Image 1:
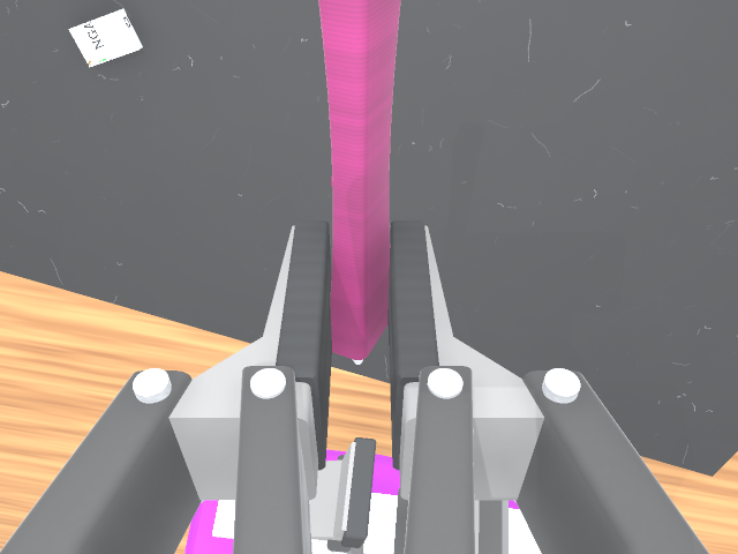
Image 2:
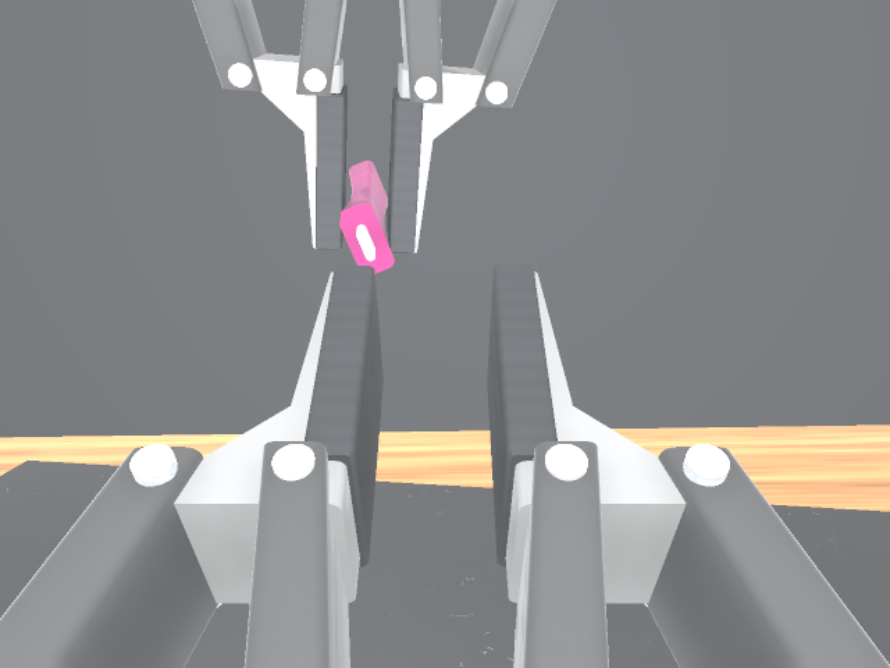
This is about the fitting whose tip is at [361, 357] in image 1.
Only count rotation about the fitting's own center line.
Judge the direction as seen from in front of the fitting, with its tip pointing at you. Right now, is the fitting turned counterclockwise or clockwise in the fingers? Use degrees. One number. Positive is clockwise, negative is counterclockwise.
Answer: -25
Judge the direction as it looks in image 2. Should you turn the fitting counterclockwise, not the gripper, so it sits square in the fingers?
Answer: No
